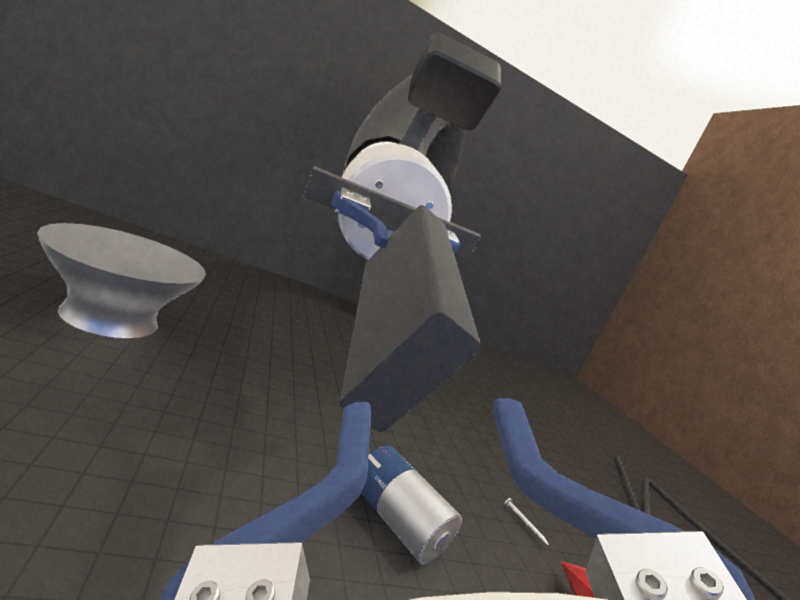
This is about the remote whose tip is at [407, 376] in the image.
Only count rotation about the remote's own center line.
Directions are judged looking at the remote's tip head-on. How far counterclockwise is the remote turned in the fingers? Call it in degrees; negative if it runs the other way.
-18
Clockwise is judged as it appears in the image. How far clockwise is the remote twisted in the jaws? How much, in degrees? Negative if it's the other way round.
18
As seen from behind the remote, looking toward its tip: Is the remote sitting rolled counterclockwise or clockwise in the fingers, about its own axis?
Counterclockwise
